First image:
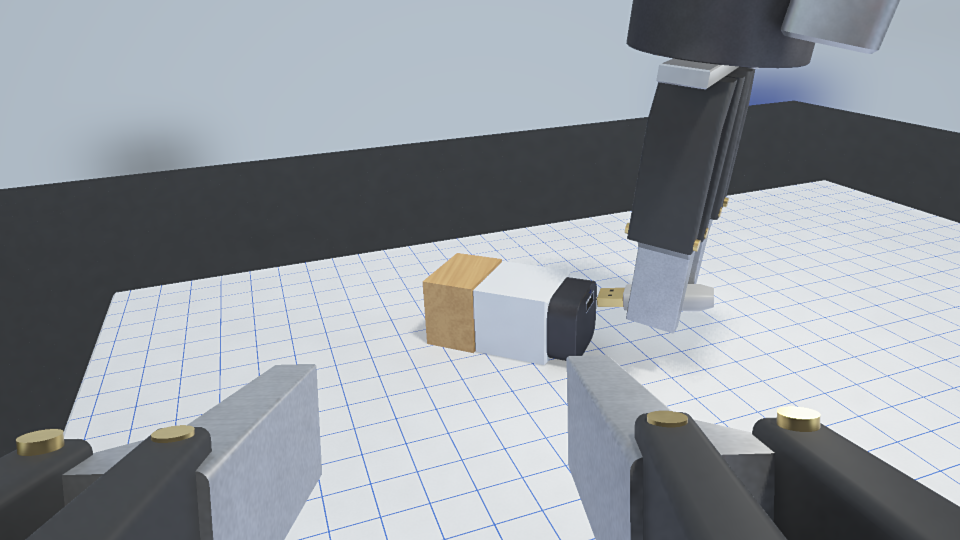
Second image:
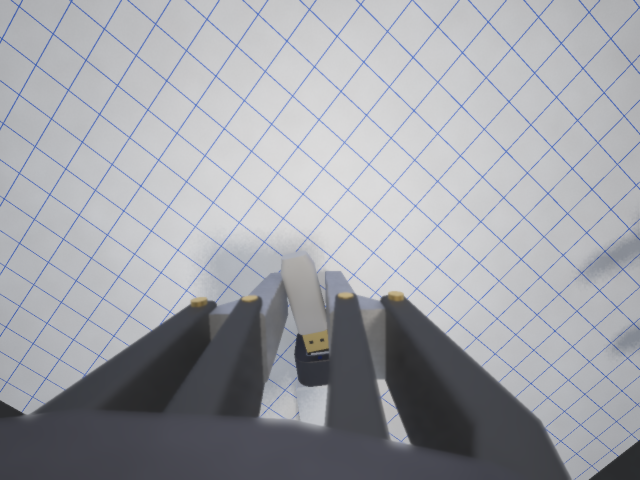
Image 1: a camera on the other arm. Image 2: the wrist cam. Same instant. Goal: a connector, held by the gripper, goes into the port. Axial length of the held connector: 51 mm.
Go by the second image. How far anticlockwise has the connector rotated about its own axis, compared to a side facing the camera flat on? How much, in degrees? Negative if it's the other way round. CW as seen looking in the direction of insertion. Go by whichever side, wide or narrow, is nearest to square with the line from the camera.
-9
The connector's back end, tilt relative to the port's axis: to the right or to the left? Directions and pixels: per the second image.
left
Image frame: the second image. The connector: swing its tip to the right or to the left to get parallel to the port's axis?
left
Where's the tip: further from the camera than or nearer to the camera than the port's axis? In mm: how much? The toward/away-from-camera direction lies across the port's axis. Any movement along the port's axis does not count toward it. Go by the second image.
3 mm nearer
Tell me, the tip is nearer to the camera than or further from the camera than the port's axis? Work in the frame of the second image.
nearer
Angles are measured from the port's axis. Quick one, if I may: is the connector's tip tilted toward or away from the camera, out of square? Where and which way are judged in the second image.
Away
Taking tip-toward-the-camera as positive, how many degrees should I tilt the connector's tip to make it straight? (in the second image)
6 degrees
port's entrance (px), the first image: (589, 301)
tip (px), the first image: (598, 297)
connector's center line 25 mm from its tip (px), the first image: (654, 297)
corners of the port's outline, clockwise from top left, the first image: (593, 291), (593, 301), (586, 312), (586, 302)
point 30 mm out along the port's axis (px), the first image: (654, 312)
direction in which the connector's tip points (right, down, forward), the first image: [-0.94, 0.01, 0.34]
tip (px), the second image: (319, 347)
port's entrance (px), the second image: (319, 350)
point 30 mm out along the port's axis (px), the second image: (312, 296)
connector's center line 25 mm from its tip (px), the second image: (307, 304)
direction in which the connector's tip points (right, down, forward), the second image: [0.21, 0.93, 0.31]
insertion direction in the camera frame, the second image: [0.12, 0.97, 0.20]
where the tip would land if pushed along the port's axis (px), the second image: (320, 354)
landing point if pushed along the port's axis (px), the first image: (590, 295)
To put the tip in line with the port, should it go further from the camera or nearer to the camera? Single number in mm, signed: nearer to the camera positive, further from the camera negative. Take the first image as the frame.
-2
